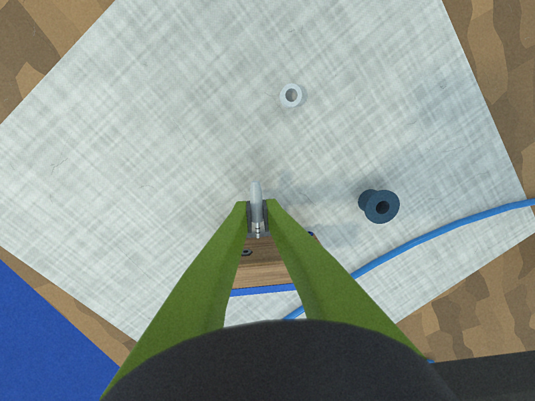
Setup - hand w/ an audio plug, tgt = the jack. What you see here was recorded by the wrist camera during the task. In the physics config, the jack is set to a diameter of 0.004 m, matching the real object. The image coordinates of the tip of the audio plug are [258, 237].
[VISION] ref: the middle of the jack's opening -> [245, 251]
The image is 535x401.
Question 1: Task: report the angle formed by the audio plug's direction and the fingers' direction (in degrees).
89°
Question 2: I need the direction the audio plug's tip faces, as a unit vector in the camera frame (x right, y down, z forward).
[0.03, 0.95, 0.30]
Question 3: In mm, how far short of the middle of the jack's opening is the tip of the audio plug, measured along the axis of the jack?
8 mm
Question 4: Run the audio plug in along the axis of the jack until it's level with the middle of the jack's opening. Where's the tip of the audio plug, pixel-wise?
[258, 247]
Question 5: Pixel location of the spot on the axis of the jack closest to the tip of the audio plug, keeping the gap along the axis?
[244, 242]
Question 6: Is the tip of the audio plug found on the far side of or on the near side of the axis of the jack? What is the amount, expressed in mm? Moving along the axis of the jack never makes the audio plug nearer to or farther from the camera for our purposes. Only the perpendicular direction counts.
Far side, 5 mm
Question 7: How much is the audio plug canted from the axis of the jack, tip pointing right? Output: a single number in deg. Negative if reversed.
-1
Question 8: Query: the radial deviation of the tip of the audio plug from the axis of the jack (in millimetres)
11 mm
